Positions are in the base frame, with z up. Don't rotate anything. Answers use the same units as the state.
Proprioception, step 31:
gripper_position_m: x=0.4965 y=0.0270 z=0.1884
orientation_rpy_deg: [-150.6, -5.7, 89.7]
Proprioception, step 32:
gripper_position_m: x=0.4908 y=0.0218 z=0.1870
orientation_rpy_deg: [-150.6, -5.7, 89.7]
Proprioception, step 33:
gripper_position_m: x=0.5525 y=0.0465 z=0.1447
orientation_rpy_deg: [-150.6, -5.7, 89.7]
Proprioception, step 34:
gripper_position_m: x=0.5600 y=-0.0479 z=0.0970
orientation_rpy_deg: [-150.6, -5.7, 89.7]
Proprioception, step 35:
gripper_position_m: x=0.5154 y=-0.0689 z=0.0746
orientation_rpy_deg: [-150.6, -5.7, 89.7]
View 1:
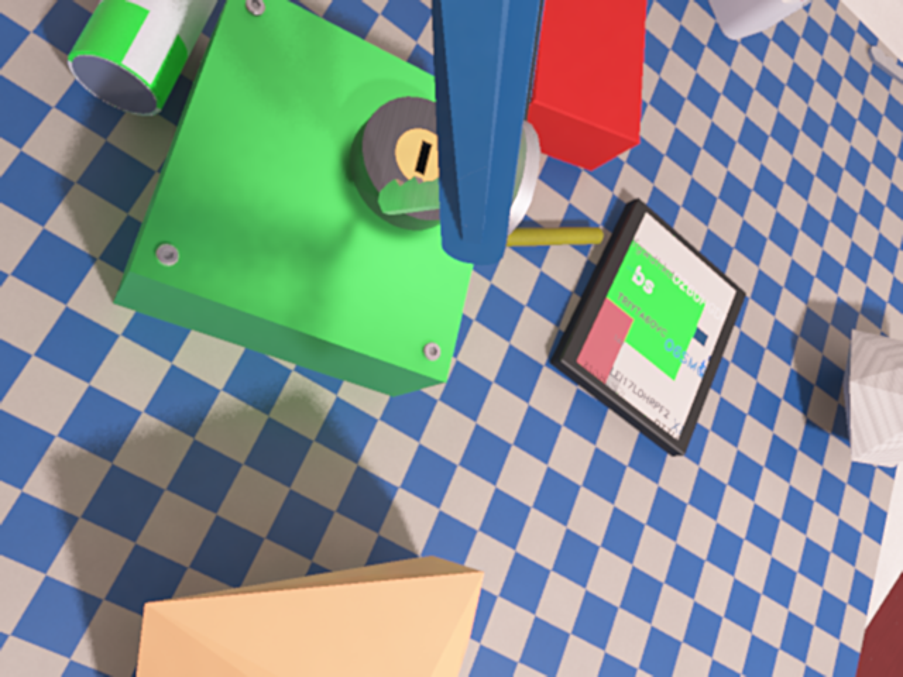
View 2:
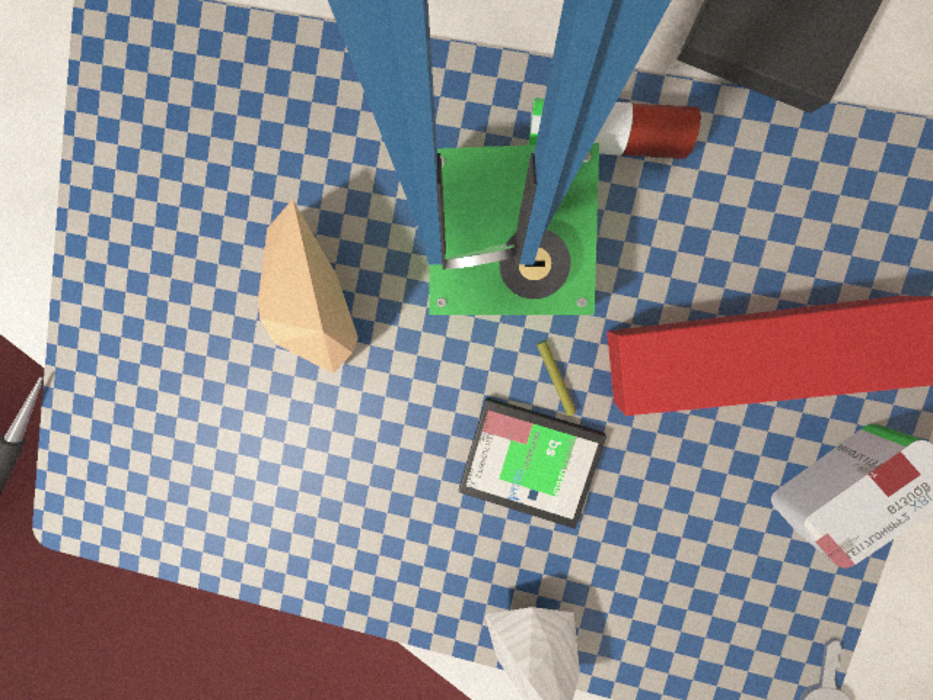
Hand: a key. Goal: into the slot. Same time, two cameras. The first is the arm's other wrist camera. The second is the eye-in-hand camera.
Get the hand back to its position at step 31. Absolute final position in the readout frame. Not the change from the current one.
x=0.4965 y=0.0270 z=0.1884

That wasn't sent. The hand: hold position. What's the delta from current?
x=0.0000 y=0.0000 z=0.0000
